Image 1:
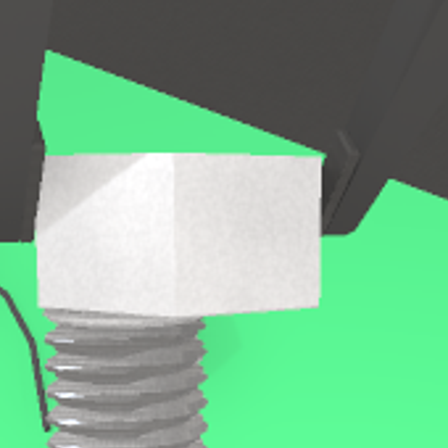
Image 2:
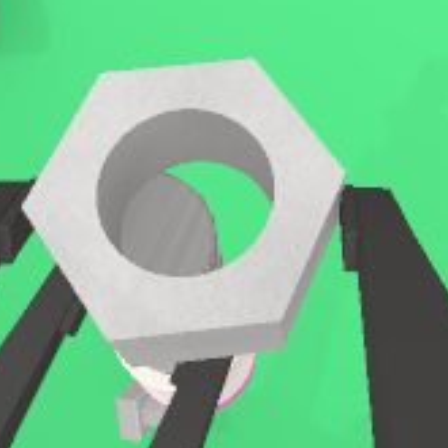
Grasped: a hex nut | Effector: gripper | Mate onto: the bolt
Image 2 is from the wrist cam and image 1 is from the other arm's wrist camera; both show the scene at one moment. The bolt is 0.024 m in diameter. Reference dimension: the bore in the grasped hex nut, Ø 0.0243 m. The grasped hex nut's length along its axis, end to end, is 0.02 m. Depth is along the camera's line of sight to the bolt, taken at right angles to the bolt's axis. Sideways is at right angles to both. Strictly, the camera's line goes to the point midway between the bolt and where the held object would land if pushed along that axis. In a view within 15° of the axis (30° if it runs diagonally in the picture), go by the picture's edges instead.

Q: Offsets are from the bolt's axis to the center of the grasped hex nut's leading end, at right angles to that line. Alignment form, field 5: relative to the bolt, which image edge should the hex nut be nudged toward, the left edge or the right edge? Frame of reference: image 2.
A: Left edge
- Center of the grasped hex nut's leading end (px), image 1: (183,299)
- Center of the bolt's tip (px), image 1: (125,304)
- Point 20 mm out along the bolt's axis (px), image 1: (122,162)
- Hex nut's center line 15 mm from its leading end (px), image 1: (182,197)
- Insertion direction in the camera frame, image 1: [0.00, 0.98, 0.18]
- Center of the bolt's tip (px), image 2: (140,237)
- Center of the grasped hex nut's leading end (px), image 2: (199,234)
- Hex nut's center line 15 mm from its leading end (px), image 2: (189,202)
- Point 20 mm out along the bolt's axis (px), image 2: (118,194)
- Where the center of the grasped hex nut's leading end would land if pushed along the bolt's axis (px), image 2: (199,234)
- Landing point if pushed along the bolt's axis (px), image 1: (183,300)
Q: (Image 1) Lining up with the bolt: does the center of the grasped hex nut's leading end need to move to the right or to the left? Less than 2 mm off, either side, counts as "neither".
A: Left
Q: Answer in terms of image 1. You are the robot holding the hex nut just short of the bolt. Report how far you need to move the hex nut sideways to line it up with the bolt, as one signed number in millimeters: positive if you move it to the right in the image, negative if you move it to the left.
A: -8.5 mm
